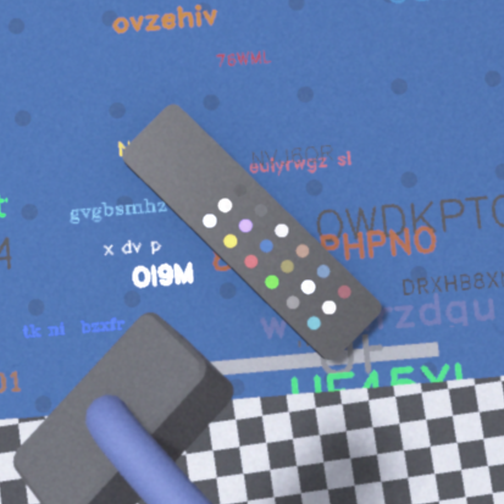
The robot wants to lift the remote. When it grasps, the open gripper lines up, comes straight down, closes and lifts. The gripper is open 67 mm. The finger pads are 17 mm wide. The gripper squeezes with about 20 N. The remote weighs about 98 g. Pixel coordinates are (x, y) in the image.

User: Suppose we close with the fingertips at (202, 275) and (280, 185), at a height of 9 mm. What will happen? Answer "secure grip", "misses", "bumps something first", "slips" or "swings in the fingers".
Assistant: secure grip
